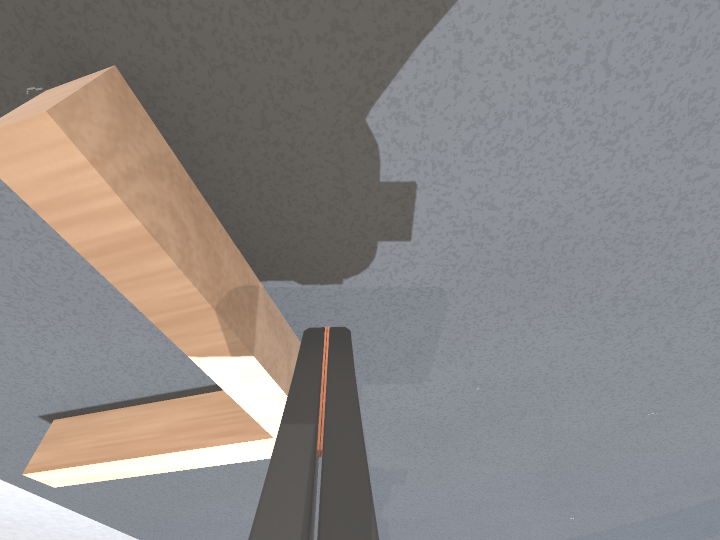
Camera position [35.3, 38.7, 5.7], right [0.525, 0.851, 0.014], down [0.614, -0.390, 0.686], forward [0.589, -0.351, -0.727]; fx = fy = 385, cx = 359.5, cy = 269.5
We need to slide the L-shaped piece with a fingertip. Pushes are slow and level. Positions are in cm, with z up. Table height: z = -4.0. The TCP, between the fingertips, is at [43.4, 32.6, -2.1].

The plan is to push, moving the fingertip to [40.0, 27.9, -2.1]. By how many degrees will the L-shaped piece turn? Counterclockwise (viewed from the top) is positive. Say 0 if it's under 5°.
20

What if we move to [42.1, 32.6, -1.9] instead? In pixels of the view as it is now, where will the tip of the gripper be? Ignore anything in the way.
[303, 313]

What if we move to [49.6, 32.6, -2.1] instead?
[412, 408]

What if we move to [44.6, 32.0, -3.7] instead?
[334, 318]
